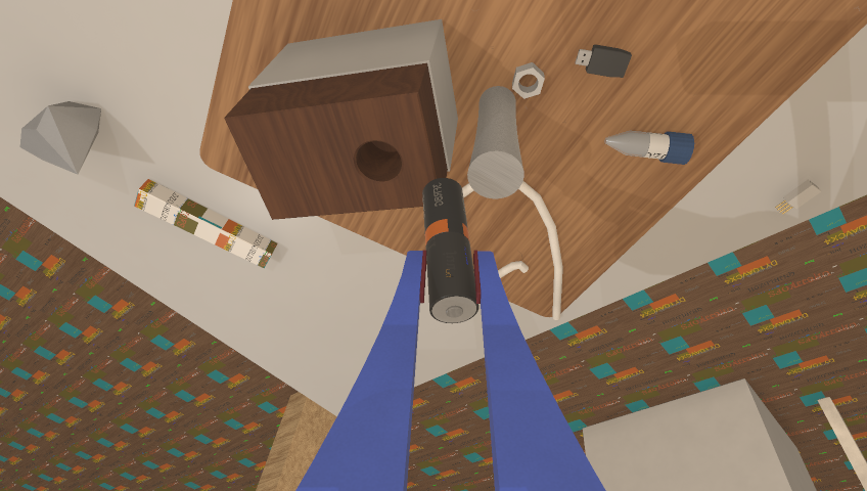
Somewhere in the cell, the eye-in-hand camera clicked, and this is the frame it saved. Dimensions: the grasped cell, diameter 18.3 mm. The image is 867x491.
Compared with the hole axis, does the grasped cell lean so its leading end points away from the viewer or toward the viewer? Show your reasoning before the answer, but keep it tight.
Leading end at (442, 192)
50 mm back along its center line: (451, 278)
If it were straight, that would be at (430, 267)
The difference has a component of 7.8 px away from the viewer
At about 1.91 px/mm, that's 7.8 / 1.91 = 4.1 mm
Its rear end leans asin(4.1 / 50) = 5° that way, so its leading end points toward the viewer
Answer: toward
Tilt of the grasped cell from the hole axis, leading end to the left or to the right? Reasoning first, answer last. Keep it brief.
Leading end at (442, 192)
50 mm back along its center line: (451, 278)
If it were straight, that would be at (430, 267)
The difference has a component of 23.9 px to the right
At about 2.59 px/mm, that's 23.9 / 2.59 = 9.2 mm
Its rear end leans asin(9.2 / 50) = 11° that way, so its leading end points to the left
Answer: left
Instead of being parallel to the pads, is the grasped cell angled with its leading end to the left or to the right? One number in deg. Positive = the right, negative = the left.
-4
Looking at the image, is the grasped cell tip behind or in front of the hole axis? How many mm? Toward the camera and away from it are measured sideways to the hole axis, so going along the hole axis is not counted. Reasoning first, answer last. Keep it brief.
Leading end at (442, 192), hole at (378, 163)
Gap along the axis ≈ 5.6 mm
Pushed straight in, it lands at (443, 185)
Its miss has a component of 5.3 px away from the viewer
Scale that way ≈ 1.83 px/mm
Offset = 5.3 / 1.83 = 2.9 mm
Answer: 2.9 mm behind
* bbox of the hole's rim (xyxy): [355, 142, 401, 182]
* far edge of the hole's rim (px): (374, 181)
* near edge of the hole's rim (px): (382, 143)
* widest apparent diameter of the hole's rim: 47 px
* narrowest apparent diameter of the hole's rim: 39 px
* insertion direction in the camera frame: [0.11, -0.64, 0.76]
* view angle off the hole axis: 33 degrees
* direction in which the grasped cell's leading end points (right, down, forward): [-0.06, -0.74, 0.68]
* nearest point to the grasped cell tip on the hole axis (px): (376, 169)
